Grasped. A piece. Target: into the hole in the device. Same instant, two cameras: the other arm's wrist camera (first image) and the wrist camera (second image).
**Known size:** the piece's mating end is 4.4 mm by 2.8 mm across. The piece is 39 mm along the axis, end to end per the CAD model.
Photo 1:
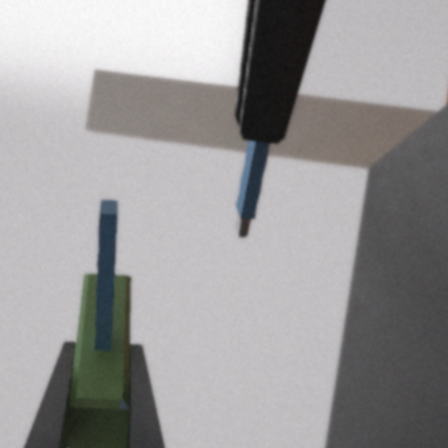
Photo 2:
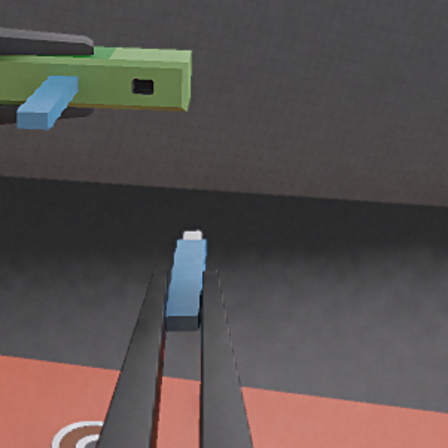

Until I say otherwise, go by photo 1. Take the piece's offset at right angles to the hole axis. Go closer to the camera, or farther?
Closer.
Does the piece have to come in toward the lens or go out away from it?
in
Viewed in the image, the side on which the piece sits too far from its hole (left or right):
Right
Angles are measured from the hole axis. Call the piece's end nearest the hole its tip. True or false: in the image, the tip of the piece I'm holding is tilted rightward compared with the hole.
False
